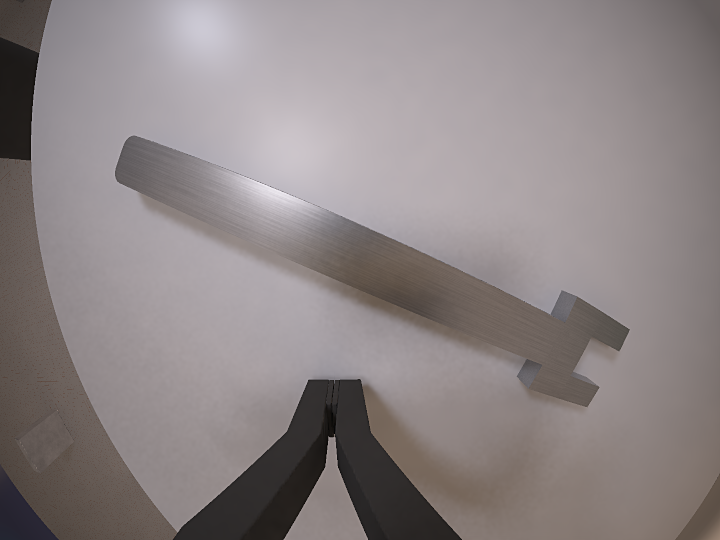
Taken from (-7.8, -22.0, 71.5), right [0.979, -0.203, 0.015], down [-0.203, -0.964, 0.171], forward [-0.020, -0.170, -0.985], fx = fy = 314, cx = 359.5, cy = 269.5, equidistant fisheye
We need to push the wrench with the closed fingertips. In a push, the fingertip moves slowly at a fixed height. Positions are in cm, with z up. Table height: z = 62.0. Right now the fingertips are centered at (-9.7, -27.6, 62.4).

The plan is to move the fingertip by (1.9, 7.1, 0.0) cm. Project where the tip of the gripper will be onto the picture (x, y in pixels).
(347, 164)

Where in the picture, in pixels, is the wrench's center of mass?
(423, 283)

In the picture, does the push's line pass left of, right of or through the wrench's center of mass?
Left of it

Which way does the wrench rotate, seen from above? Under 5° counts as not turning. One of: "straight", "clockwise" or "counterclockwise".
clockwise

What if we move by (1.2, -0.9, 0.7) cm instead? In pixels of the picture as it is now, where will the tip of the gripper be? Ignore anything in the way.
(376, 425)

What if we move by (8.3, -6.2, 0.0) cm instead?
(546, 457)
